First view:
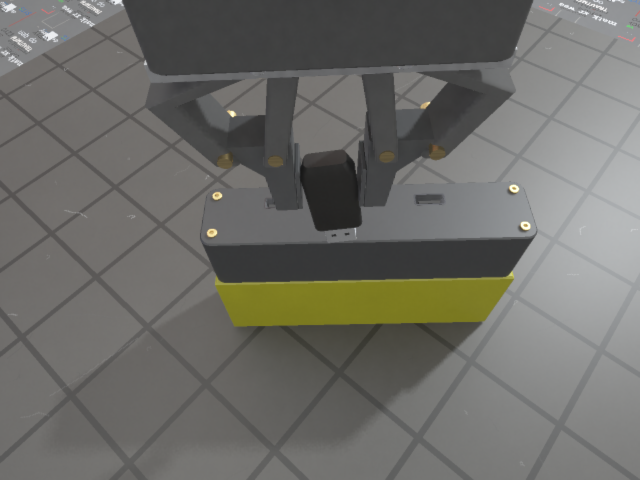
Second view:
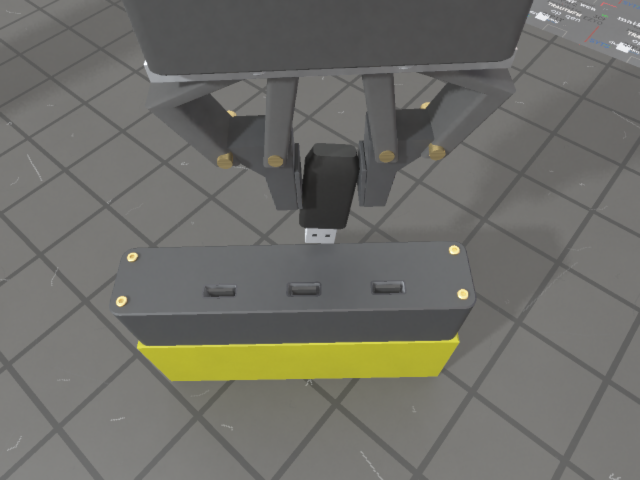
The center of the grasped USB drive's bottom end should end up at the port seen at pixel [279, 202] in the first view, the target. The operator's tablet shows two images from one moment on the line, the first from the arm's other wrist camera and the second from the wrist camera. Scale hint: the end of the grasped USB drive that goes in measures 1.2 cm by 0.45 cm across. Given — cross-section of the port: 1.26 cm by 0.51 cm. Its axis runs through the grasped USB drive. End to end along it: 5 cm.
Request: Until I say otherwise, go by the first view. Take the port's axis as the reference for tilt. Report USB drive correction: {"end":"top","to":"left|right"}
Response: {"end":"top","to":"right"}

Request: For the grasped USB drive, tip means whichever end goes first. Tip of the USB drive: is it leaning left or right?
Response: Right.

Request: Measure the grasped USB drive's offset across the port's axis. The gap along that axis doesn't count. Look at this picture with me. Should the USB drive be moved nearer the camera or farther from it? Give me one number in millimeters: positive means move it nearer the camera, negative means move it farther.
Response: -22.9 mm

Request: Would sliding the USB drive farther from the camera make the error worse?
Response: No

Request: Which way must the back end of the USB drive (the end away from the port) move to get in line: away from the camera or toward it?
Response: Away from the camera

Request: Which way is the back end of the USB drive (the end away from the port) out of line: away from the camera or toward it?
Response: Toward it

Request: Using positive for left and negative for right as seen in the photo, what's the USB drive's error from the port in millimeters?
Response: -25.4 mm

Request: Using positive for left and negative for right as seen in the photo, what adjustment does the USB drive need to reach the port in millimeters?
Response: +25.4 mm

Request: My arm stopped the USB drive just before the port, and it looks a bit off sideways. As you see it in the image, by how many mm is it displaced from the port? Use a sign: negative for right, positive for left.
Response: -25.4 mm
